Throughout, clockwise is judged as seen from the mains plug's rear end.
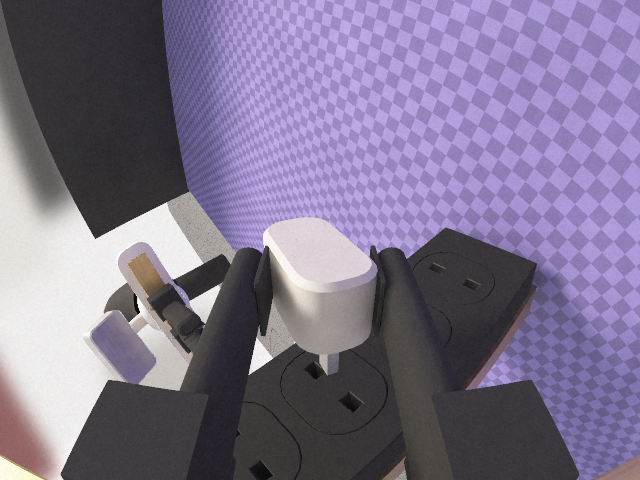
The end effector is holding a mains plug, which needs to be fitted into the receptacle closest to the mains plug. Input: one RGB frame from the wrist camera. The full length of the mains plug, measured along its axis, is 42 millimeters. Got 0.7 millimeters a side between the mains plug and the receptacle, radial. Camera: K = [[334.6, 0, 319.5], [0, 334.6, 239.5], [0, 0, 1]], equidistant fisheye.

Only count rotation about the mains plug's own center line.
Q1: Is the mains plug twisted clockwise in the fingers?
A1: No
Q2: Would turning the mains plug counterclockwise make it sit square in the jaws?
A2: No
